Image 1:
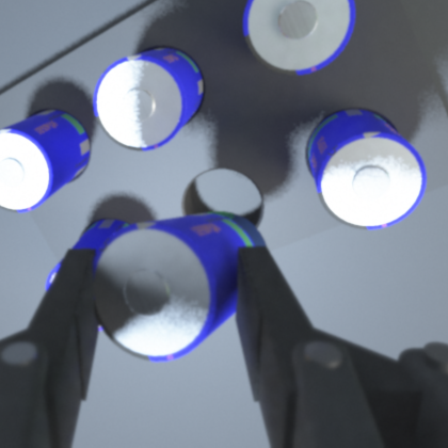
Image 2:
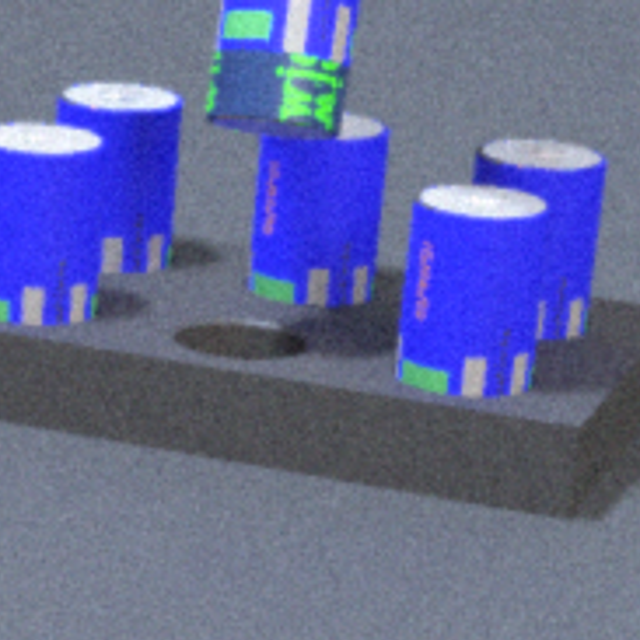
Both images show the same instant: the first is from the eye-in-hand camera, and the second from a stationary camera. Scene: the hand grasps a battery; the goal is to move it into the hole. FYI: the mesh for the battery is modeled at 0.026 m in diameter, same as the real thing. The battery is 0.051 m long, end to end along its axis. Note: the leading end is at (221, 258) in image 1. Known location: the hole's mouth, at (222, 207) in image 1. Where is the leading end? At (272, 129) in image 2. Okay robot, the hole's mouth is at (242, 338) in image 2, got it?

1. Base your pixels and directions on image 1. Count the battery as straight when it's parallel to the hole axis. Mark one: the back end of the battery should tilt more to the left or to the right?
right
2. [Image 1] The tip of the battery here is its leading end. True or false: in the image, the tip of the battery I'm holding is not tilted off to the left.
True
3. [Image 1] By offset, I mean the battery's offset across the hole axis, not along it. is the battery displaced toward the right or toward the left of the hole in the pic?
toward the right
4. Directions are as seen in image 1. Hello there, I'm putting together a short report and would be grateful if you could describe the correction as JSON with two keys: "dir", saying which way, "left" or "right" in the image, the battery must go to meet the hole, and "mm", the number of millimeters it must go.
{"dir": "left", "mm": 3}
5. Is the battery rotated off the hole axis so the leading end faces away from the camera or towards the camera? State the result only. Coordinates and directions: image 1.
Away
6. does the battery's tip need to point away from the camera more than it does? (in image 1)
no
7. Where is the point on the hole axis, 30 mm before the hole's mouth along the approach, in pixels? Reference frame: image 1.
(213, 240)
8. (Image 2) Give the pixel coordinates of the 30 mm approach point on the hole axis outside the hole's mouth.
(255, 188)
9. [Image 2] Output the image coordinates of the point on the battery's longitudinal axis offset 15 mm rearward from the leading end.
(283, 50)
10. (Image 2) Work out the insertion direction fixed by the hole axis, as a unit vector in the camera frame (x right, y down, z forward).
[-0.04, 0.91, 0.42]
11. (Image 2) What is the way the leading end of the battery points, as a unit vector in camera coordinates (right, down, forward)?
[-0.13, 0.99, 0.10]
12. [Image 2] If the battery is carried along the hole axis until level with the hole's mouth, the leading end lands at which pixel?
(253, 343)
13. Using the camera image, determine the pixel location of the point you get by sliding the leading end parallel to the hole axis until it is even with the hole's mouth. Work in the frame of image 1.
(231, 208)
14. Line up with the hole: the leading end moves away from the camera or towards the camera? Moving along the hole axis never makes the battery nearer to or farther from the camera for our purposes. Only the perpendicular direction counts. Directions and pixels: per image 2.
Away
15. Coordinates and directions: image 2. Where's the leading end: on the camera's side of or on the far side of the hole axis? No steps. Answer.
Camera's side
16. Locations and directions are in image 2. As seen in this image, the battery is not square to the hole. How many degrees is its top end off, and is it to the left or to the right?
3.1 degrees, to the right
